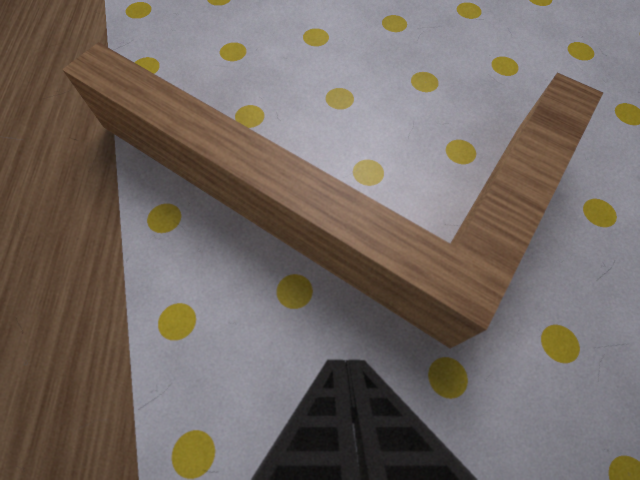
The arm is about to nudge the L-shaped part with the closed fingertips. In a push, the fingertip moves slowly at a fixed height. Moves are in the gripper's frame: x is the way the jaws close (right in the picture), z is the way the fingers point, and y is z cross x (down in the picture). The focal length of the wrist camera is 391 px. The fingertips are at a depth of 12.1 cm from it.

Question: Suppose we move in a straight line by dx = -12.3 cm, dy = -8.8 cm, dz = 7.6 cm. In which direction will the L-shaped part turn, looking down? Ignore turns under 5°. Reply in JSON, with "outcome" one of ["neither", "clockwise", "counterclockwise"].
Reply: {"outcome": "neither"}
